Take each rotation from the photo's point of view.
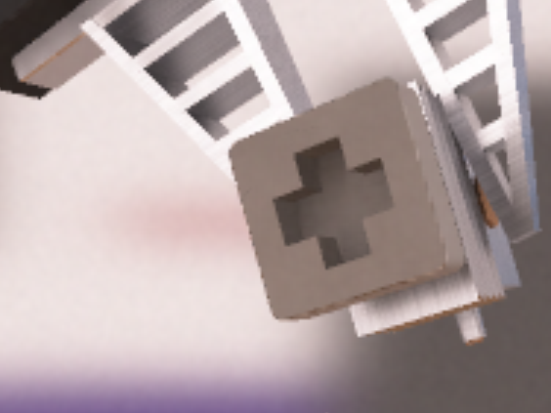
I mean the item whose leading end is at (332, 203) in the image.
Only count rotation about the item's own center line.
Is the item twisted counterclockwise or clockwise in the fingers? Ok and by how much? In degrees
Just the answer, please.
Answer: 9° clockwise
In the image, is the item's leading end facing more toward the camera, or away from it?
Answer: toward
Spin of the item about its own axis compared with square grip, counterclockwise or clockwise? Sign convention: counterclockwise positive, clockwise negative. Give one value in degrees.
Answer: -9
